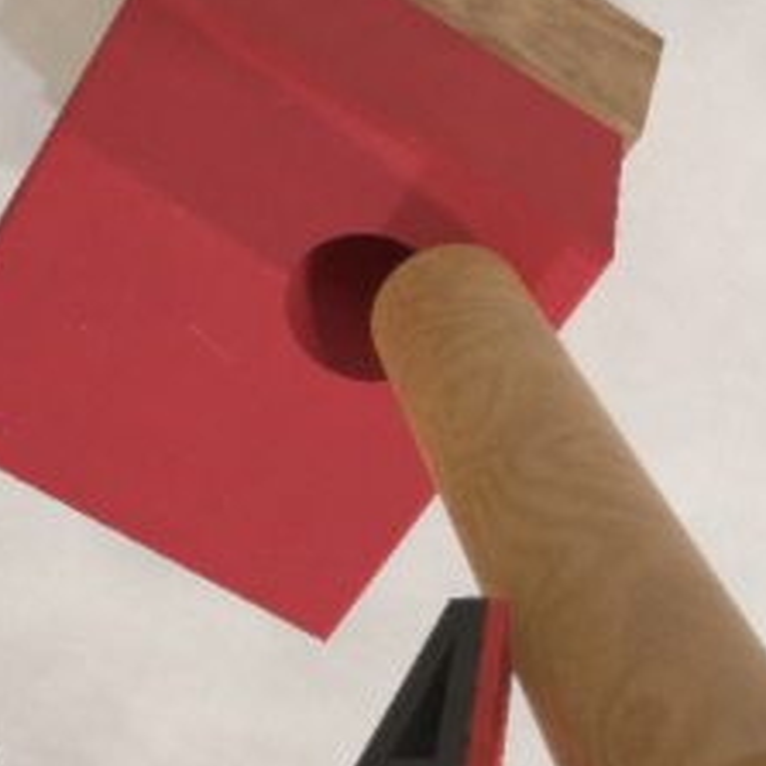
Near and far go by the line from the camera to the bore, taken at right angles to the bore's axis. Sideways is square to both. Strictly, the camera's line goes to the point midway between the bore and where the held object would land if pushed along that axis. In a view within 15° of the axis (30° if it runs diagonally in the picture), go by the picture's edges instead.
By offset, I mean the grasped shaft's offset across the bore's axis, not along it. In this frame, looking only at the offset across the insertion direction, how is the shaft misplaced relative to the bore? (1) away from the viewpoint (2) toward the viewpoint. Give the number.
2
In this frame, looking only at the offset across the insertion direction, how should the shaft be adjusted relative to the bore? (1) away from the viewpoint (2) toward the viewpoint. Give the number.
1
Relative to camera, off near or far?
Near
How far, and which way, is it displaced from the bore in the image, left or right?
12 mm right
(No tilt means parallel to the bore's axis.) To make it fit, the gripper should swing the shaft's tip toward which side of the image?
Right
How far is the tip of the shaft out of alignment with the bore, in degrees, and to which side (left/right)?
20 degrees, left
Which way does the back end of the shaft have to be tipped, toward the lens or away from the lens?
Away from the lens
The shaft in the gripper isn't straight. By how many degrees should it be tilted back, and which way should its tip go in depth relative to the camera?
8°, tip toward the camera
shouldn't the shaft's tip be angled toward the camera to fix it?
yes
